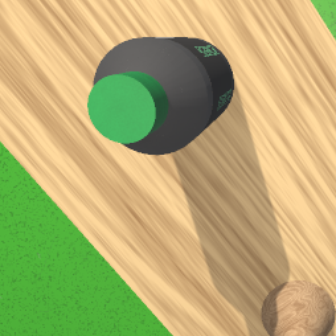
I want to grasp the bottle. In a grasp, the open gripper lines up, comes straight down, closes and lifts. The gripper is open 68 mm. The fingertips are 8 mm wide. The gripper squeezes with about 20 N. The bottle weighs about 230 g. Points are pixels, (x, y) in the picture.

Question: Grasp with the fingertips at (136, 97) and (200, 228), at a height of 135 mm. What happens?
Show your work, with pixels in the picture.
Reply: Way in: a finger hits the bottle at (111, 106).
Answer: A finger hits the bottle on the way in.
